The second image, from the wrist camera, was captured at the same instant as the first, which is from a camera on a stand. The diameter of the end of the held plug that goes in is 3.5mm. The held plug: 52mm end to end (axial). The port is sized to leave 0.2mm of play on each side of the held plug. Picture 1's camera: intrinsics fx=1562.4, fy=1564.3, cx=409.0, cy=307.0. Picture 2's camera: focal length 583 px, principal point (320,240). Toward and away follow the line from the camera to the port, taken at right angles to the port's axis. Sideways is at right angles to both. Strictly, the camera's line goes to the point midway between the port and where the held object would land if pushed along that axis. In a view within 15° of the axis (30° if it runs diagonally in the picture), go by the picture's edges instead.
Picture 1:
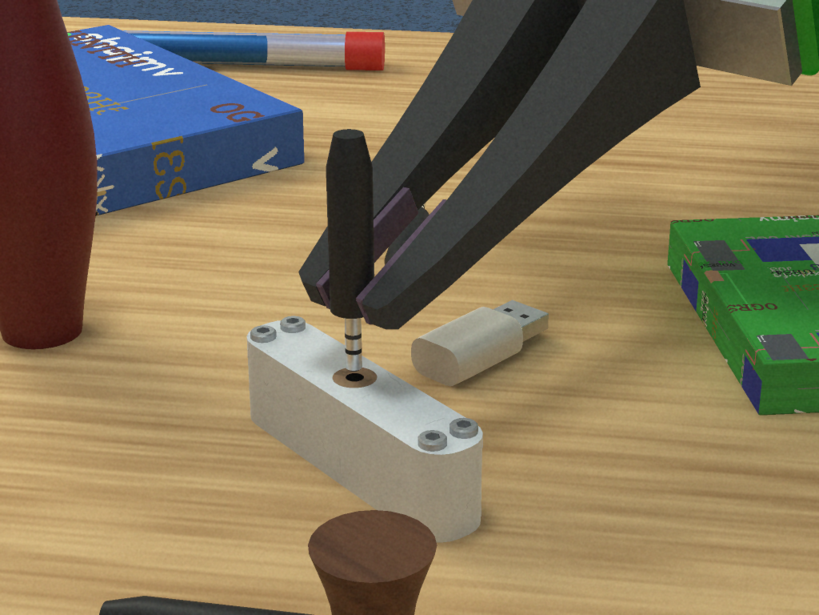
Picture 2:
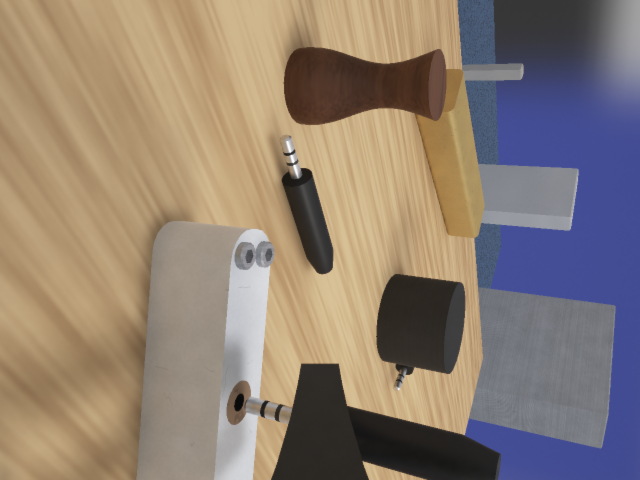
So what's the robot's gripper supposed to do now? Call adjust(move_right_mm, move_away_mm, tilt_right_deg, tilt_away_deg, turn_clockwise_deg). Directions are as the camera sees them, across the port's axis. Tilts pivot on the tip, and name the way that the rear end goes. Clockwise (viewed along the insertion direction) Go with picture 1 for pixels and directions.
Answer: adjust(0.1, 0.1, 0, 0, 0)
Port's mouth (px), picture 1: (354,377)
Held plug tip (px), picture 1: (354,369)
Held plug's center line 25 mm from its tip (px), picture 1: (351,260)
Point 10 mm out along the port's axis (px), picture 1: (354,335)
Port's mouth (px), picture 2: (239,402)
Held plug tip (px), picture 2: (247,404)
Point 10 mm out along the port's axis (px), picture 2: (279,412)
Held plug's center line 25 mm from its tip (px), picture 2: (355,433)
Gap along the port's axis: 2 mm
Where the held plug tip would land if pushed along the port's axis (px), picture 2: (239,402)
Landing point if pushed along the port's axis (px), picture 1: (354,377)
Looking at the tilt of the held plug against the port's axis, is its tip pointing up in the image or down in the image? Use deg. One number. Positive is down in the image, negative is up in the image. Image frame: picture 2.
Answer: 0
